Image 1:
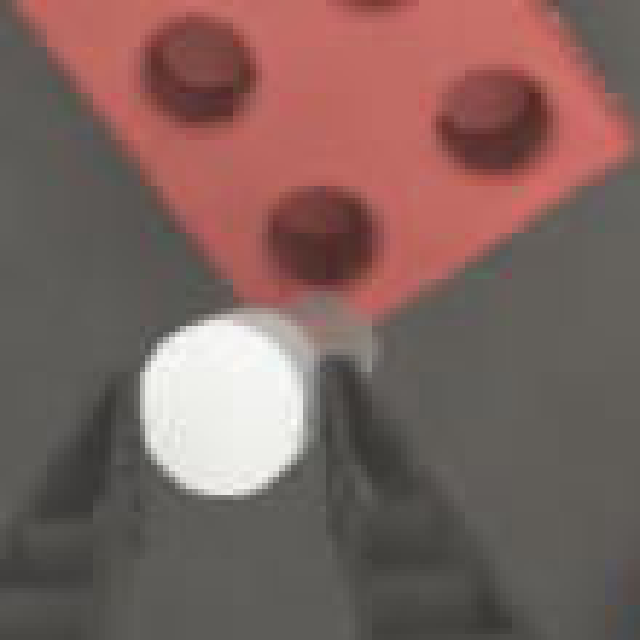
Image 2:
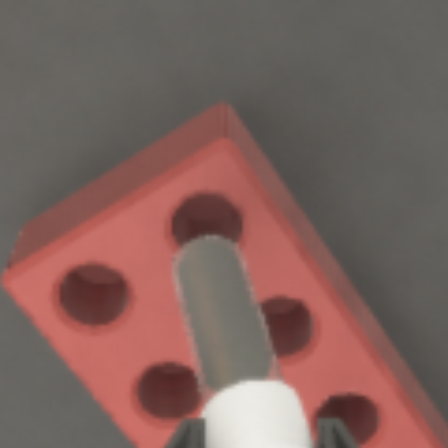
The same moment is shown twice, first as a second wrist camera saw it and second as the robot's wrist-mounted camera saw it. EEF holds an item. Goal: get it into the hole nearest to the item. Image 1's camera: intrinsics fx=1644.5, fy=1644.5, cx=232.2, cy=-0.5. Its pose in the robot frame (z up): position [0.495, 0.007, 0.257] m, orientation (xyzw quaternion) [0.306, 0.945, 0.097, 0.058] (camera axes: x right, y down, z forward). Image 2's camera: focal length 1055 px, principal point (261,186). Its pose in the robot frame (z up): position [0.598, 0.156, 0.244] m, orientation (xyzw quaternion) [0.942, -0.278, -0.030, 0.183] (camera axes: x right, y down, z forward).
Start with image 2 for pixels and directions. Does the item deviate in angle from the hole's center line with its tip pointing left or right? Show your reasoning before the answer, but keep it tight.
Tip at (206,260)
30 mm back along its center line: (238,375)
If it were straight, that would be at (206,335)
The difference has a component of 33.6 px right
At about 5.79 px/mm, that's 33.6 / 5.79 = 5.8 mm
Its back end leans asin(5.8 / 30) = 11° that way, so its tip points left
Answer: Left

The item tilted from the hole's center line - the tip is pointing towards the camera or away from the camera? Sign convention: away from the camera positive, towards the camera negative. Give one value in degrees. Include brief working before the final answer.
Tip at (206,260)
30 mm back along its center line: (238,375)
If it were straight, that would be at (206,335)
The difference has a component of 46.1 px away from the camera
At about 5.06 px/mm, that's 46.1 / 5.06 = 9.1 mm
Its back end leans asin(9.1 / 30) = 18° that way, so its tip points towards the camera
Answer: -18

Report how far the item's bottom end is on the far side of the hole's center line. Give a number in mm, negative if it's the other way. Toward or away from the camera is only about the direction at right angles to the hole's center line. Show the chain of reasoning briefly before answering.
Image 2: tip at (206,260), hole at (206,229)
Image 1: tip at (322,347), hole at (320,241)
Let g be the gap along the axis, d the offset away from image 2's camera, and s the offset to the right in image 2
s ≈ -0.1 mm
In image 2 it looks 6.1 mm out along the axis: 0.4 g + 0.92 d = 6.1
In image 1 it looks 13.9 mm out along the axis: 0.36 g - 0.93 d + 0.02 s = 13.9
Solving: g = 26.3 mm, d = -4.8 mm
Answer: -4.8
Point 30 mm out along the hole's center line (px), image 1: (321,325)
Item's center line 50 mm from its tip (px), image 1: (225,405)
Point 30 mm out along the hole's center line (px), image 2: (206,290)
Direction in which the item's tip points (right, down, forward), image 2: [-0.23, -0.62, 0.75]
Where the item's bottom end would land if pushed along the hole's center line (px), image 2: (206,209)
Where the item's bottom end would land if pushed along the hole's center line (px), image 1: (322,271)
